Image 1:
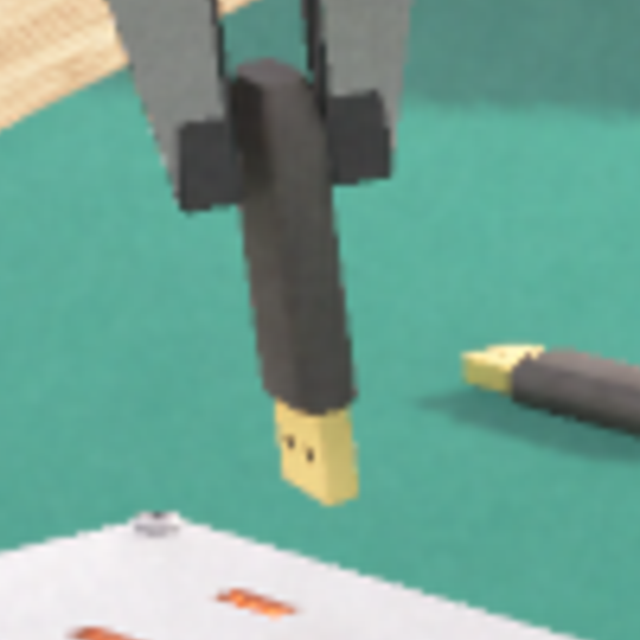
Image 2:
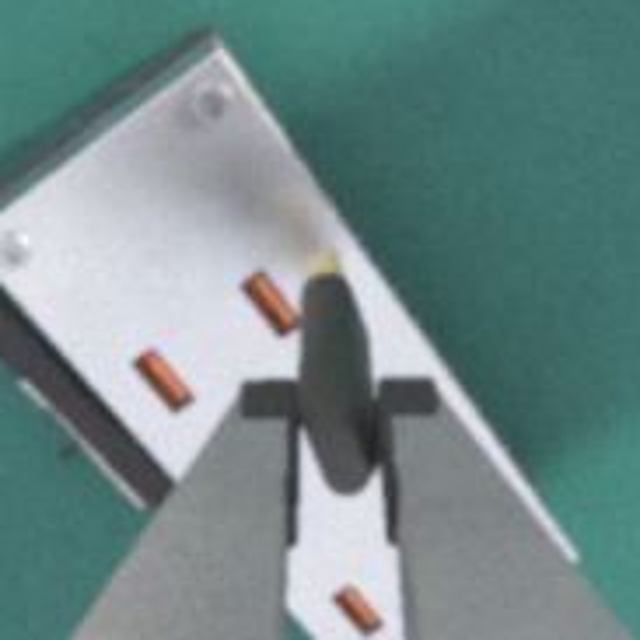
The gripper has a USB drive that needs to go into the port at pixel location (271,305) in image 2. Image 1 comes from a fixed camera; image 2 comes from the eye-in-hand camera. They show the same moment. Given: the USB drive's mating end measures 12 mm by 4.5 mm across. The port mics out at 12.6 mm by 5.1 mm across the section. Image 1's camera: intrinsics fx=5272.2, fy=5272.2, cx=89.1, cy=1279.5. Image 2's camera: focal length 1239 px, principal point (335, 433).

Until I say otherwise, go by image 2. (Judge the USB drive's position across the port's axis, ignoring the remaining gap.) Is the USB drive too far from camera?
No
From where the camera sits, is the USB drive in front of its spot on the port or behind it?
in front
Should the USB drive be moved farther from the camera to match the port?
Yes
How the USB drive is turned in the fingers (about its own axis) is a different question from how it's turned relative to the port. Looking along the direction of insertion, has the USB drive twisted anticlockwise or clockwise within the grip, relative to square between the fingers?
anticlockwise
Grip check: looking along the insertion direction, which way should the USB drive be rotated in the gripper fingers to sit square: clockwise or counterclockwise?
Clockwise
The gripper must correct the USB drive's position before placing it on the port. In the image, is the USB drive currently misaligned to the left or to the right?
To the right
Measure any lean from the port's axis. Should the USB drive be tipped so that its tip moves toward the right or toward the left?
Its tip should move toward the left.
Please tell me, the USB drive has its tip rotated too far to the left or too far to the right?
Too far to the right.
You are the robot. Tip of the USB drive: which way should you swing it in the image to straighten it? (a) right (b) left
b
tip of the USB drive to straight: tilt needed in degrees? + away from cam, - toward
+3°
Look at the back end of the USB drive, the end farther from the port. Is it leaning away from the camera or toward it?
Away
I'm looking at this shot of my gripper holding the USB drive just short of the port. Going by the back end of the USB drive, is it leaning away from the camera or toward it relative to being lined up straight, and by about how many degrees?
Away from the camera, 3°
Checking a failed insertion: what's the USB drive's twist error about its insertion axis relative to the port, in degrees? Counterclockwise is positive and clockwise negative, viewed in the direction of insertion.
-15°
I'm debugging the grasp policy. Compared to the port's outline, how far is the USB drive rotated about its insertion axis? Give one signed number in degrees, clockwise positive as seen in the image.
15°
